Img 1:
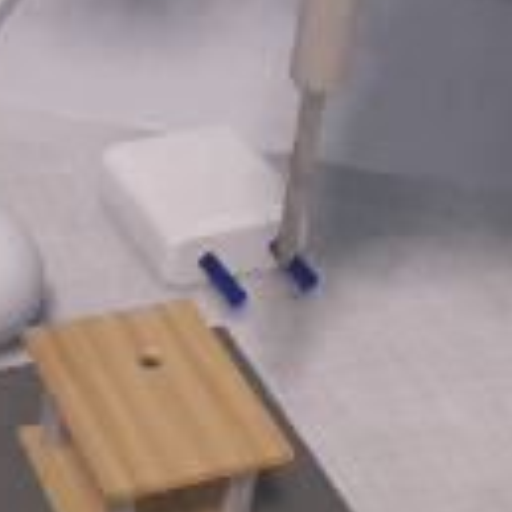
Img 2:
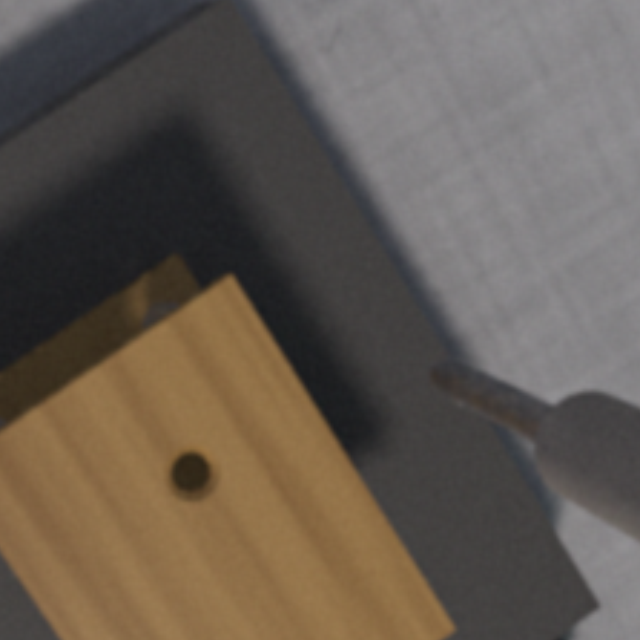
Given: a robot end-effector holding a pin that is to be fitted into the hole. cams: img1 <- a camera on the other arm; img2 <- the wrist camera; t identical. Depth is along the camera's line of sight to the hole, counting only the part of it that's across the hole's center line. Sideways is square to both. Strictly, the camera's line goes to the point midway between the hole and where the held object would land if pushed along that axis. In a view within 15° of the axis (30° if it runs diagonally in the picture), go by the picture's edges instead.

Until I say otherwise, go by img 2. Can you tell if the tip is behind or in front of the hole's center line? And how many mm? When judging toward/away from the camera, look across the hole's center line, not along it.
Behind, 10.8 mm
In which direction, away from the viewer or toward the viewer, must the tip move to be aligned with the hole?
Toward
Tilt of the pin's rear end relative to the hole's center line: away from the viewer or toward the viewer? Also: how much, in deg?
Toward, 1 degree
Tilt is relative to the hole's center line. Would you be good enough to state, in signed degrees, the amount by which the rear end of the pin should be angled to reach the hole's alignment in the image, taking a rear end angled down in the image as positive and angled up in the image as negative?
-2°
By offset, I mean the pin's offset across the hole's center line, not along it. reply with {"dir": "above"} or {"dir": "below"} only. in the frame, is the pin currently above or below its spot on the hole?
{"dir": "above"}
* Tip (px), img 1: [281, 275]
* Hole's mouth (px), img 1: [150, 357]
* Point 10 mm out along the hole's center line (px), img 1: [155, 313]
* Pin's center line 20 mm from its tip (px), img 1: [299, 177]
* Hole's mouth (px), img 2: [192, 473]
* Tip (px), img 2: [432, 367]
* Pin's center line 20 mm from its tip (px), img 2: [505, 404]
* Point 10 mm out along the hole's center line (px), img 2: [215, 493]
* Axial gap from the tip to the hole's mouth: 14.1 mm
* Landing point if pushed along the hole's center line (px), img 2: [385, 349]
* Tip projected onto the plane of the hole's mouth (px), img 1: [268, 337]
